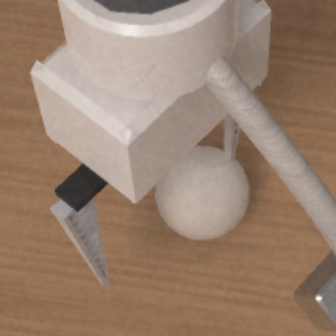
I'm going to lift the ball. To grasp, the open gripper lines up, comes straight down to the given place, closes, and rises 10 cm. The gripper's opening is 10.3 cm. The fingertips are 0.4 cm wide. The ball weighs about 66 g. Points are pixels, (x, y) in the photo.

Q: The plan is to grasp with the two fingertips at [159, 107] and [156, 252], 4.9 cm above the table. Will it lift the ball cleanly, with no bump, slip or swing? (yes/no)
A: no
